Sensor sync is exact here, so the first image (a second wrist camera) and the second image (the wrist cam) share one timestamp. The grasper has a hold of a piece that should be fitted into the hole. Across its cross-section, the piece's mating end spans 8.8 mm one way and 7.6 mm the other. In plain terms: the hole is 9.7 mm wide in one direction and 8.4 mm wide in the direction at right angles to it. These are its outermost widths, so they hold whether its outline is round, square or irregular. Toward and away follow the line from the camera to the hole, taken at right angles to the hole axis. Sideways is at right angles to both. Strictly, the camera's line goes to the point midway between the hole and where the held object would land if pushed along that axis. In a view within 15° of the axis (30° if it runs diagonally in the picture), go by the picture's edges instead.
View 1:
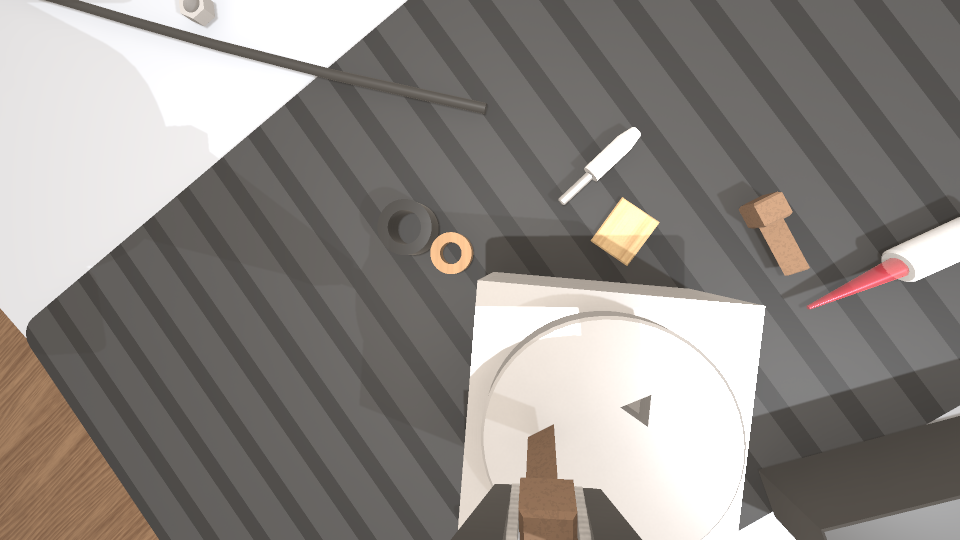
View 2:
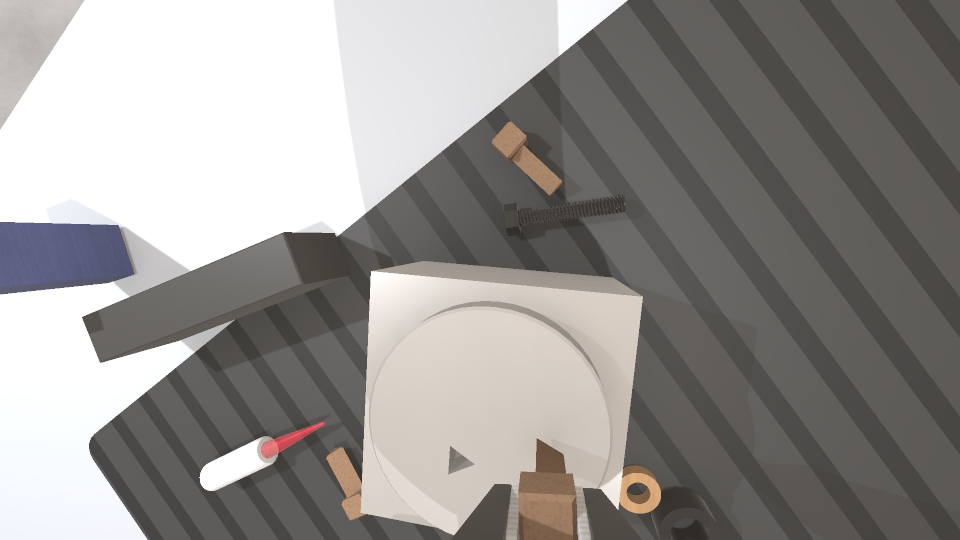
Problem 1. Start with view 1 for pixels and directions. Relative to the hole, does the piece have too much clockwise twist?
No.
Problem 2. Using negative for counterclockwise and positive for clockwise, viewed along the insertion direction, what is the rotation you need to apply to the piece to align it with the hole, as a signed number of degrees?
+6.7°
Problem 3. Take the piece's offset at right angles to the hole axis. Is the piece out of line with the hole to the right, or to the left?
left
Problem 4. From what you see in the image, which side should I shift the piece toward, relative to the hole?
The right
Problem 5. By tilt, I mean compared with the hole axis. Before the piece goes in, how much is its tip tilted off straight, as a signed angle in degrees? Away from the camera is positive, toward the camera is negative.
-6.8°
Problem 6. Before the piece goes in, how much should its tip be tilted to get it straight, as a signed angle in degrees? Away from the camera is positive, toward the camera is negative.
+6.8°
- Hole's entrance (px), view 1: (639, 409)
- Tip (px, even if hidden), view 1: (545, 436)
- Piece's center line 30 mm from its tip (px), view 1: (547, 521)
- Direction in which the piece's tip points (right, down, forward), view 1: [0.13, -0.18, 0.98]
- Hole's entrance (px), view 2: (457, 461)
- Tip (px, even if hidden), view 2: (545, 452)
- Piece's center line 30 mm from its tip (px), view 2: (547, 513)
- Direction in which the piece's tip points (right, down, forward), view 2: [0.14, 0.05, 0.99]
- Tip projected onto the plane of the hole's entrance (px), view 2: (545, 445)
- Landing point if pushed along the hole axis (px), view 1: (544, 430)
